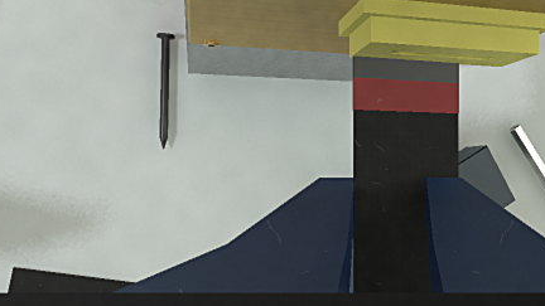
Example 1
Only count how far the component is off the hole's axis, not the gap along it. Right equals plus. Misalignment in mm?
-7 mm

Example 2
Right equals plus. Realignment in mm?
7 mm

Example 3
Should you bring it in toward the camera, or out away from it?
Out away from it

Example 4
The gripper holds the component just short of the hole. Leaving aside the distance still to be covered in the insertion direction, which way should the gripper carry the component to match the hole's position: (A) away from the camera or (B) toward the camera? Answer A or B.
A
